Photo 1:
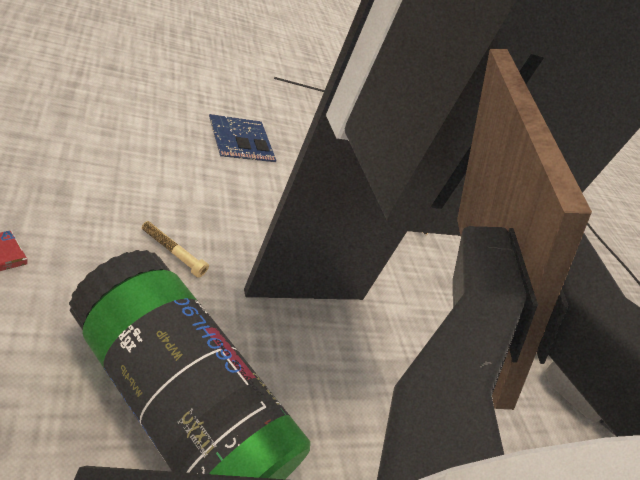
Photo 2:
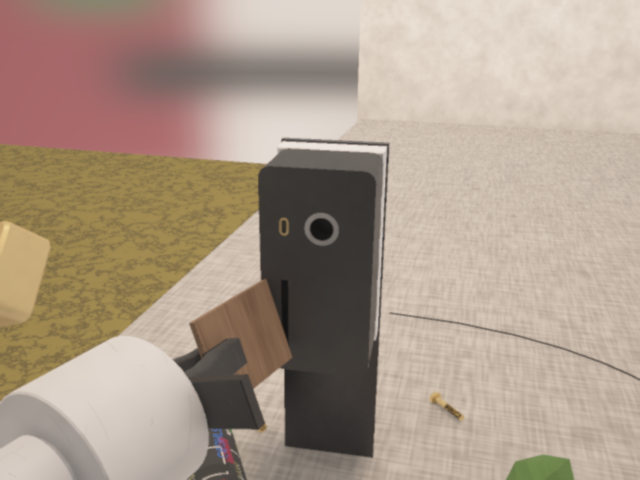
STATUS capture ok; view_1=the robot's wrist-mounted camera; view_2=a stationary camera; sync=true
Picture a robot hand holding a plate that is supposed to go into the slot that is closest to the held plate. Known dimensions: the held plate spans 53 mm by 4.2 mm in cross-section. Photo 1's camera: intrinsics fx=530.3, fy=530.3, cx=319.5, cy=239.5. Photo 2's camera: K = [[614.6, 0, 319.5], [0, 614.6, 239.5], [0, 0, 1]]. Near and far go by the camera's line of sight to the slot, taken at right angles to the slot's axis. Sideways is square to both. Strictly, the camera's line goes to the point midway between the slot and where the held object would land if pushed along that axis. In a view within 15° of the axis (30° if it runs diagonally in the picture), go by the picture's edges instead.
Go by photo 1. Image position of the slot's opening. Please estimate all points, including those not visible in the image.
[481, 140]

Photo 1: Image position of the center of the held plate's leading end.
[479, 143]

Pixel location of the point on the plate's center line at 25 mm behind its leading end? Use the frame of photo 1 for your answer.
[494, 196]

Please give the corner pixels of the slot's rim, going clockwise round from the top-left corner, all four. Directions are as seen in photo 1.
[531, 53], [544, 57], [441, 208], [430, 207]

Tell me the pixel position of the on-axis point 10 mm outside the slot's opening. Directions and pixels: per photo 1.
[497, 162]

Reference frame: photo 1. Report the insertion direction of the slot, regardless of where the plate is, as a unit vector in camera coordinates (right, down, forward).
[-0.25, -0.72, 0.65]

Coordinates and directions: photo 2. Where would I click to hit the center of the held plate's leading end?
[276, 319]

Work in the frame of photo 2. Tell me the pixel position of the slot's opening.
[284, 318]

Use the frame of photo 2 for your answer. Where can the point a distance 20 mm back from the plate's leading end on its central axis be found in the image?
[258, 332]

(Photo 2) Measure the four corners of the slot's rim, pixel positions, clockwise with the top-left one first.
[280, 279], [288, 280], [288, 355], [281, 354]

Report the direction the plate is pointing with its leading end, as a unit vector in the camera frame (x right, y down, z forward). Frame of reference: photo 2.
[0.51, -0.29, 0.81]

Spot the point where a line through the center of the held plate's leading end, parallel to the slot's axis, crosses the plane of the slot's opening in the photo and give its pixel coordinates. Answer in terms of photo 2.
[278, 315]

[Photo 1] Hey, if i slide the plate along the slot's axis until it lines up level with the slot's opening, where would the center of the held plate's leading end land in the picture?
[472, 134]

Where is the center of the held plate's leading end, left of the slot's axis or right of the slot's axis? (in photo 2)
Left

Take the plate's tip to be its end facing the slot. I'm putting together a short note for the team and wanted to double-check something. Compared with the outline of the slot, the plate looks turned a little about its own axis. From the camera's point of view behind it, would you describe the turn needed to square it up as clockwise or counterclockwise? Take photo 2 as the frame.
Clockwise
